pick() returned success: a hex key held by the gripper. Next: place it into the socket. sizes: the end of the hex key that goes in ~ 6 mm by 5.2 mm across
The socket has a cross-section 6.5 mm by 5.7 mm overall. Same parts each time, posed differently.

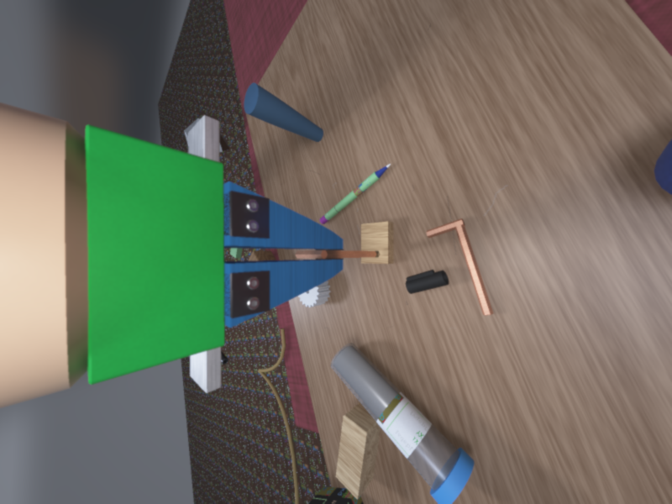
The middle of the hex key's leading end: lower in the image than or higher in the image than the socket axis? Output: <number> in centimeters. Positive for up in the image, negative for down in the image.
0.0

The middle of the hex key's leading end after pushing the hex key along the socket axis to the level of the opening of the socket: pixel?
(376, 254)

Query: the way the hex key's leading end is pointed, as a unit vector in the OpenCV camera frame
[0.67, -0.01, 0.75]

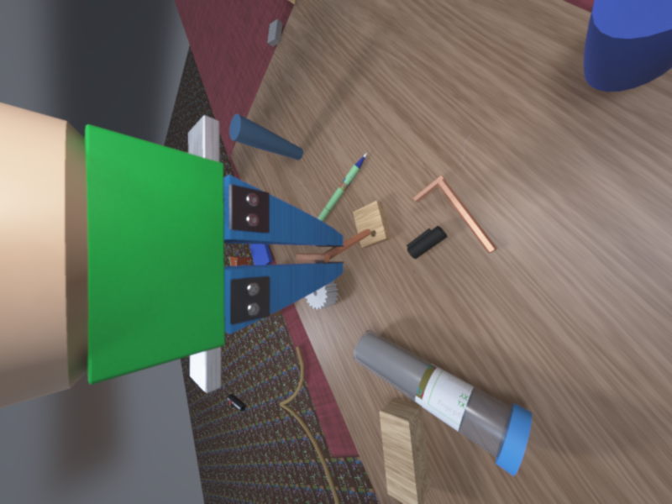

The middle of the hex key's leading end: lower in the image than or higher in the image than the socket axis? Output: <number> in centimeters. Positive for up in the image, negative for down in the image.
0.1

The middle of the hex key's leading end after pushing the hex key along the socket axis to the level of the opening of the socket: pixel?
(375, 232)

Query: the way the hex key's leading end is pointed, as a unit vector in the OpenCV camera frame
[0.57, -0.35, 0.75]

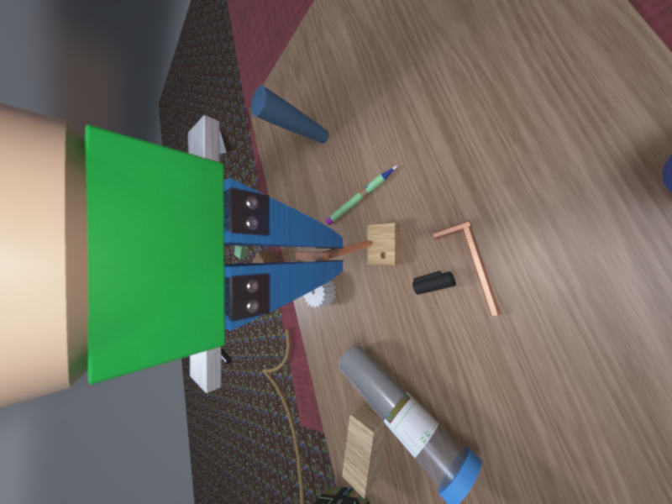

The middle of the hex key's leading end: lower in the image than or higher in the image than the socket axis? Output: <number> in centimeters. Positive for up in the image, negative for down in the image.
1.0

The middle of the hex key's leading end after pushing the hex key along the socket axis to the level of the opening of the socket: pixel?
(376, 243)

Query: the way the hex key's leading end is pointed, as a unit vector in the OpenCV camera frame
[0.61, -0.18, 0.78]

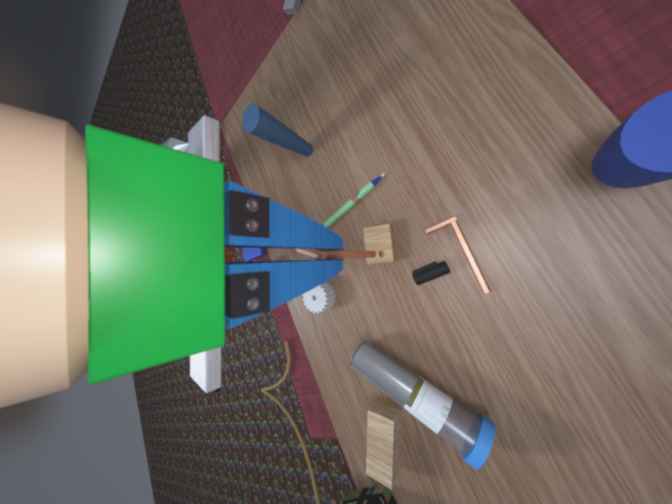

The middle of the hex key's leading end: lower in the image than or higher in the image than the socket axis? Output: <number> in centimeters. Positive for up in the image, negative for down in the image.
0.0

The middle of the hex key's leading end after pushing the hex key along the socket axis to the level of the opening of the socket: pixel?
(384, 253)

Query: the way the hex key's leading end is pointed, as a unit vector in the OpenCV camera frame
[0.67, -0.01, 0.75]

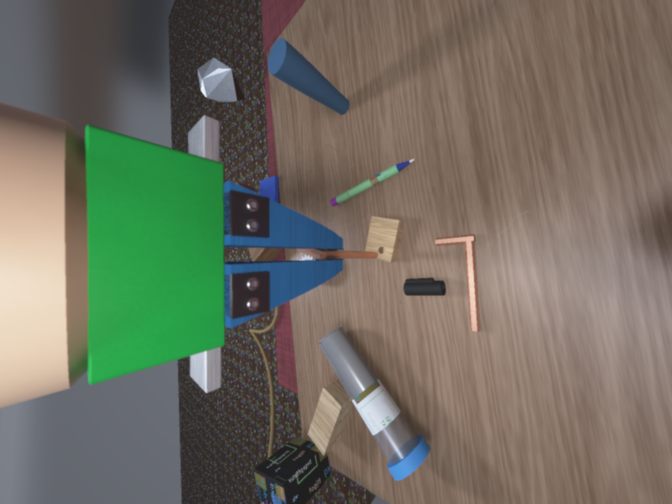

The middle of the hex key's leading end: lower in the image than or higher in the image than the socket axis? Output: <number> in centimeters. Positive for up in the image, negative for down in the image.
-0.4

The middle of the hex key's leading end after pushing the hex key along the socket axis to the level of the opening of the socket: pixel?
(380, 255)

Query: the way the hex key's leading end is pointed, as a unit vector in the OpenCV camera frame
[0.69, 0.01, 0.72]

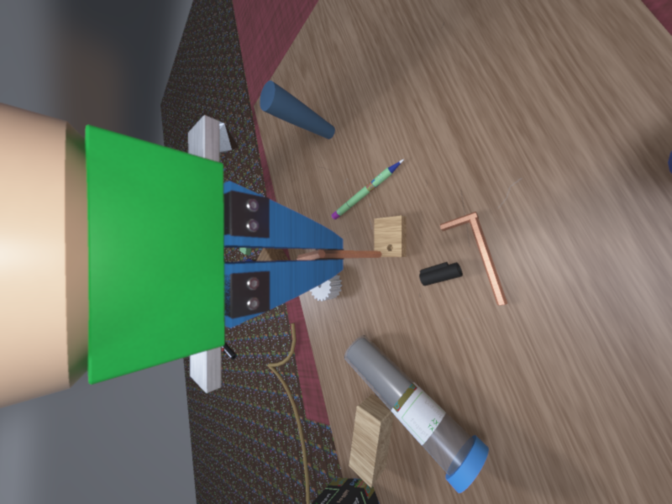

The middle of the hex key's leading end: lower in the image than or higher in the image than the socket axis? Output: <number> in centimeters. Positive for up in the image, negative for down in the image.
-0.6

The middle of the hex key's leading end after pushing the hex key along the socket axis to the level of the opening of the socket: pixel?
(389, 254)

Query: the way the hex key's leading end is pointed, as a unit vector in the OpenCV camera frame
[0.75, 0.00, 0.66]

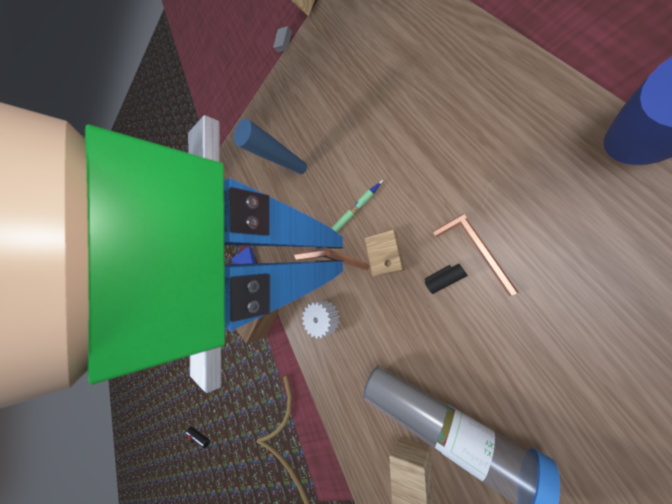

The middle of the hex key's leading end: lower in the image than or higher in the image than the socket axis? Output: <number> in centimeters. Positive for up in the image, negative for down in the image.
-0.5

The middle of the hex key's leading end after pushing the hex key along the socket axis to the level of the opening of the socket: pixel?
(371, 267)

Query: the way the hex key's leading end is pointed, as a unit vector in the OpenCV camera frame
[0.55, 0.19, 0.81]

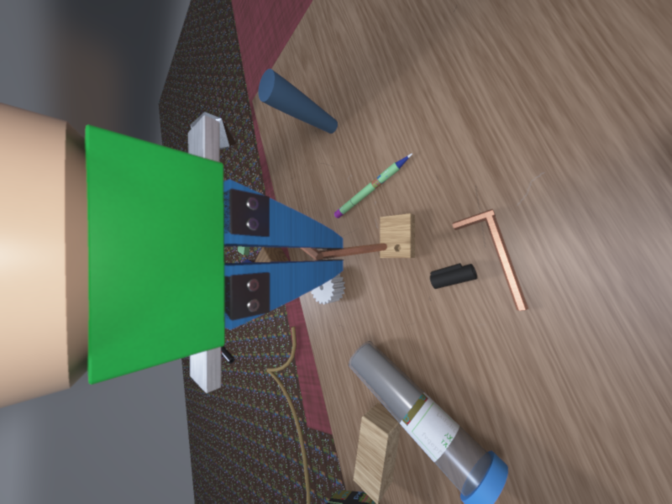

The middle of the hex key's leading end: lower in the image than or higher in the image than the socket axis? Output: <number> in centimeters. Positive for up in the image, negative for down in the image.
0.1

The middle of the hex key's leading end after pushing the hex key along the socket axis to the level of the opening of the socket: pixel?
(391, 246)

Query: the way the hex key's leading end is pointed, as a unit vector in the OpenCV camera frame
[0.82, -0.11, 0.55]
